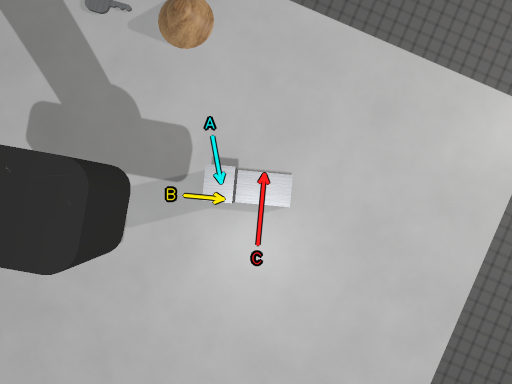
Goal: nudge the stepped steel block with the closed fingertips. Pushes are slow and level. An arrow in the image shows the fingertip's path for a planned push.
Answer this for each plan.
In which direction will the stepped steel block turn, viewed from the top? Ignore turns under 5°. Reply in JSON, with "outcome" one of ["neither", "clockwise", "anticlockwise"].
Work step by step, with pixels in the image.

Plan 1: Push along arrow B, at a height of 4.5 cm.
Center of mass: (237, 186)
Path: (184, 195) to (222, 199)
Looking along the push, its line passes 1.5 cm right of the center of mass.
Pushing on the right turns it counterclockwise.
Answer: {"outcome": "anticlockwise"}
